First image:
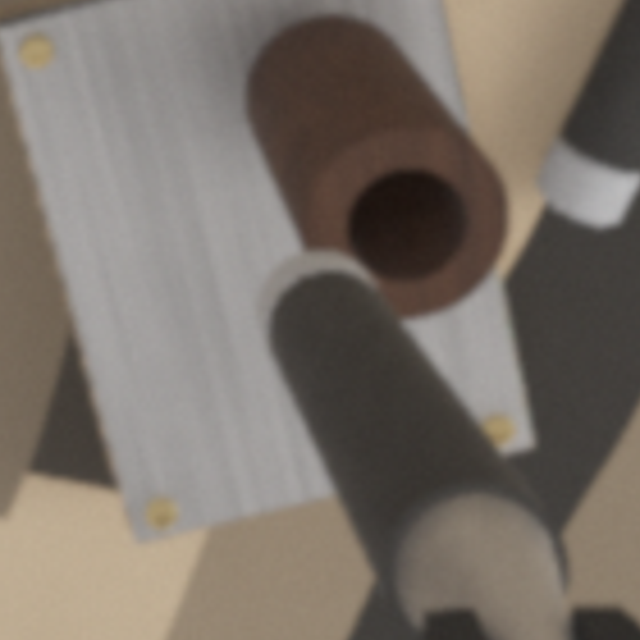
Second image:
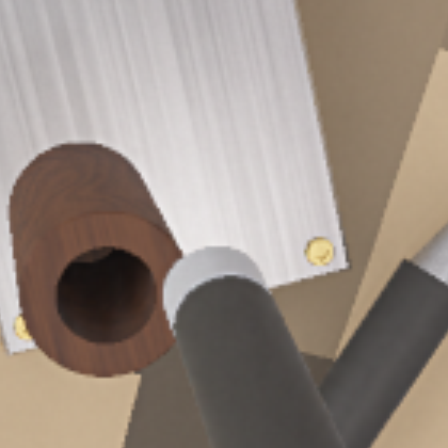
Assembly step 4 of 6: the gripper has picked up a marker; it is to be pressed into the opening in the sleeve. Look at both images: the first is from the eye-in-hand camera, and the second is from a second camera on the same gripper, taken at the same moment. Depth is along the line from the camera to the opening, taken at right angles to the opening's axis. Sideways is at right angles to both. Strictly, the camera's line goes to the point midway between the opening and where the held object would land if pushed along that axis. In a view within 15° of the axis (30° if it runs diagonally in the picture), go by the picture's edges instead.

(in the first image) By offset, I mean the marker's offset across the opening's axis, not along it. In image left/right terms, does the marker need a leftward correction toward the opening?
No
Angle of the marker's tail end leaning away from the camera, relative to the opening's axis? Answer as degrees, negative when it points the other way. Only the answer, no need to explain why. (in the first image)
-9.2
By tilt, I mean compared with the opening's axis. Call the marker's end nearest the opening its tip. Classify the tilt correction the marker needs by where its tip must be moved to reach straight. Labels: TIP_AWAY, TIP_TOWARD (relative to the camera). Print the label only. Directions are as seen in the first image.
TIP_TOWARD
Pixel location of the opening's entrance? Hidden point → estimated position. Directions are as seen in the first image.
[407, 225]
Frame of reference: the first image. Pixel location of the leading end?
[315, 307]
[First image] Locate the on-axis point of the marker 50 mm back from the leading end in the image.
[403, 453]
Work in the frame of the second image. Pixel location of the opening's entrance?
[106, 295]
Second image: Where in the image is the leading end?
[212, 288]
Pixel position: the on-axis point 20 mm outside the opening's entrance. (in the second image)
[120, 339]
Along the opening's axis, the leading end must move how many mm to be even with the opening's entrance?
13 mm
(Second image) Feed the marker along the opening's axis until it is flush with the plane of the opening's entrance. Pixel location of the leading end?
[197, 263]
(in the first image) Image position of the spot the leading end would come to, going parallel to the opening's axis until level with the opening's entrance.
[297, 263]
